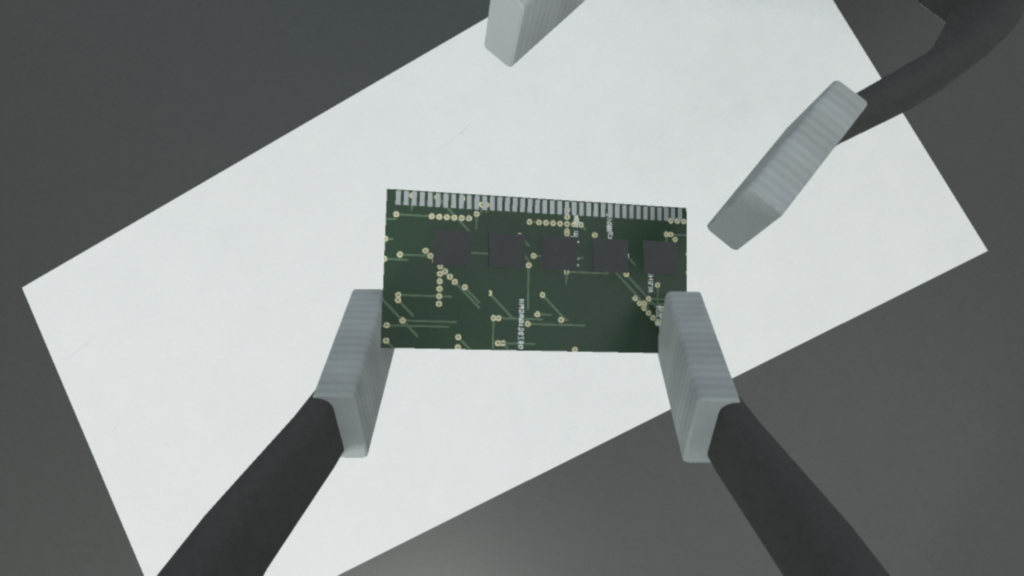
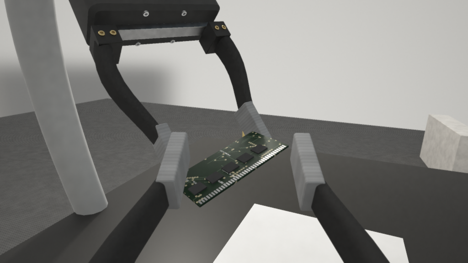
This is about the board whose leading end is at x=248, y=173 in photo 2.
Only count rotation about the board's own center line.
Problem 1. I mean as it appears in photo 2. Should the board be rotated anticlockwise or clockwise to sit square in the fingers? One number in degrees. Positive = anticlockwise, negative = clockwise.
-12

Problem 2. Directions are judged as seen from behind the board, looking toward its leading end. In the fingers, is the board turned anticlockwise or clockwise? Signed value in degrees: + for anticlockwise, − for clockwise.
-12

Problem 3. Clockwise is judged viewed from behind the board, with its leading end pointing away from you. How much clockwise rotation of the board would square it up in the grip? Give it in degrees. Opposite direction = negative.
-12

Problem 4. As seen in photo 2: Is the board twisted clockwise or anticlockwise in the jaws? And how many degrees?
12 deg anticlockwise
